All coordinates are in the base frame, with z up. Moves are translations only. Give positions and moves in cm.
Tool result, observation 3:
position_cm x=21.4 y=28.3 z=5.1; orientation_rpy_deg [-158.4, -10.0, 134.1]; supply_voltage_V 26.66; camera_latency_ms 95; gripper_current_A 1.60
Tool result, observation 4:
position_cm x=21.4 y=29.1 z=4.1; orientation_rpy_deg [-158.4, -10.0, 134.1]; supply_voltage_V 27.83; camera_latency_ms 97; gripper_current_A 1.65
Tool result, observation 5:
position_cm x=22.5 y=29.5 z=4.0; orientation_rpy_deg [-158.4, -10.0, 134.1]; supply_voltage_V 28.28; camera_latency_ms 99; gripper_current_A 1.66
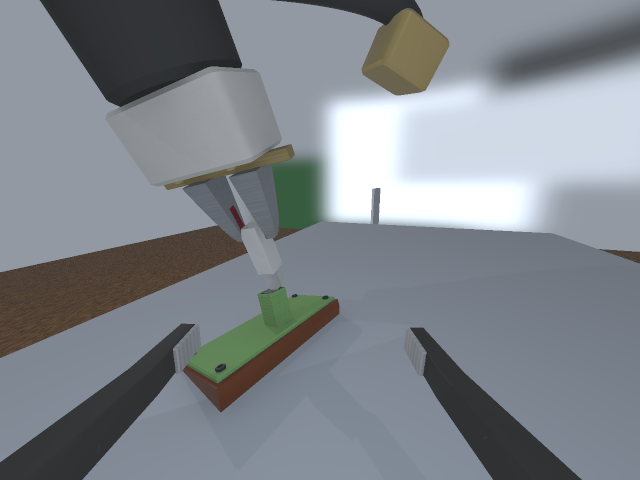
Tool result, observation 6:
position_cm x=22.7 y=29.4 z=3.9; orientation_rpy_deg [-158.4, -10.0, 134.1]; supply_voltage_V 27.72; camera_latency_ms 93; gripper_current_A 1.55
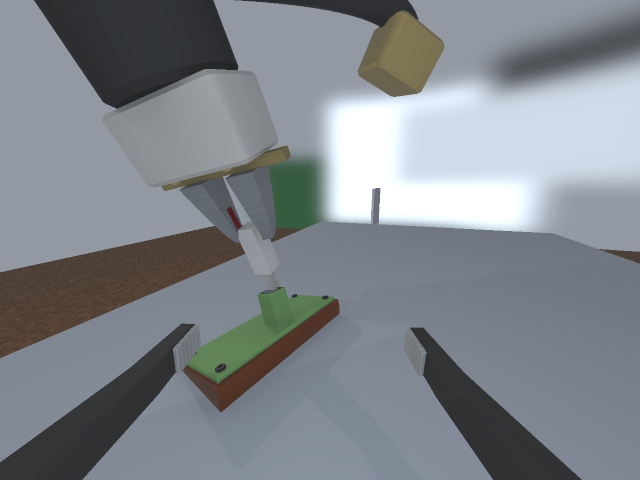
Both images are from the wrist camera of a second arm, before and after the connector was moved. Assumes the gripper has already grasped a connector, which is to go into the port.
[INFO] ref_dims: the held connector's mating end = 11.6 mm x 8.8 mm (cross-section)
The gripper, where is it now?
x=22.7 y=29.4 z=3.9

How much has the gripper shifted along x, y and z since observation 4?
x=1.3 y=0.3 z=-0.2
